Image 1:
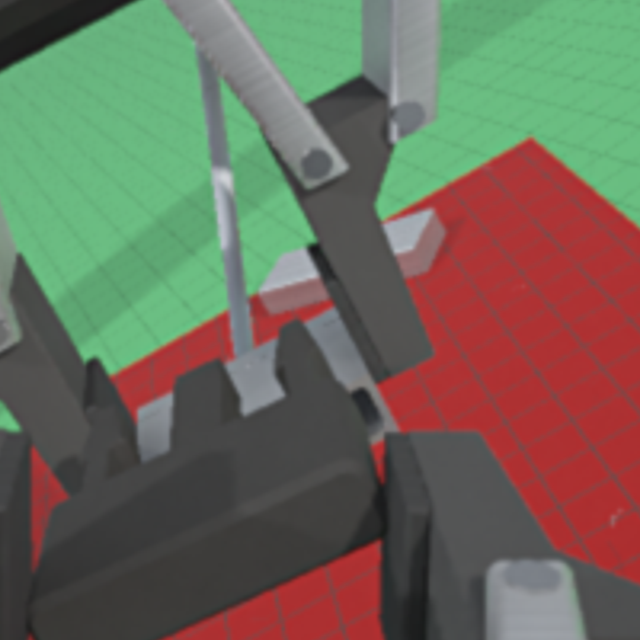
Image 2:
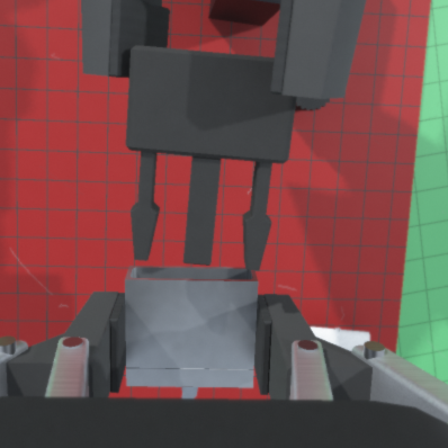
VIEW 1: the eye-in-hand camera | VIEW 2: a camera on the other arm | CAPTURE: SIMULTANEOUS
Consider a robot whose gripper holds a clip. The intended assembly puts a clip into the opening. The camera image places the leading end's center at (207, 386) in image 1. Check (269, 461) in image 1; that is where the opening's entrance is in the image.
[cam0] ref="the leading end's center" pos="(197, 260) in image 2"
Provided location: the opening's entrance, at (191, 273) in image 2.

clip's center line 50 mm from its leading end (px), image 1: (206, 570)
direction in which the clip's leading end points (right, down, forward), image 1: [-0.01, -0.17, 0.99]
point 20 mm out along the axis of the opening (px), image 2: (192, 208)
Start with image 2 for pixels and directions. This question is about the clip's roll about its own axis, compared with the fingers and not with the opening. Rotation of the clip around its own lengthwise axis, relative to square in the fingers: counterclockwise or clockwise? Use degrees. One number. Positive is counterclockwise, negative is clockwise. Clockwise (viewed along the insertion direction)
27
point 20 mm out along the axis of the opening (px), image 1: (284, 520)
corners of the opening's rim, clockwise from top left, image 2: (132, 267), (250, 269), (253, 279), (129, 277)
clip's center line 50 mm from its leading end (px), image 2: (215, 57)
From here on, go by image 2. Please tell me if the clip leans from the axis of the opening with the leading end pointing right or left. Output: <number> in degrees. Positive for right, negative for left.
-4
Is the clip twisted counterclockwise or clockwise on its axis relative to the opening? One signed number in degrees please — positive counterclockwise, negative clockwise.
-1
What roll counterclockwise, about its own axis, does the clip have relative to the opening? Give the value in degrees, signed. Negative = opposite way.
-1
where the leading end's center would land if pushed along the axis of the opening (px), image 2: (196, 303)
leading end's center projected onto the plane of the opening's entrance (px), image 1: (203, 358)
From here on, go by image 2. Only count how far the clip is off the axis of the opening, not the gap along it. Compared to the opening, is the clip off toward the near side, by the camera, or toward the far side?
Toward the near side, 18.6 mm.
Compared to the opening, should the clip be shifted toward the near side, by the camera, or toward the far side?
Toward the far side, 18.6 mm.
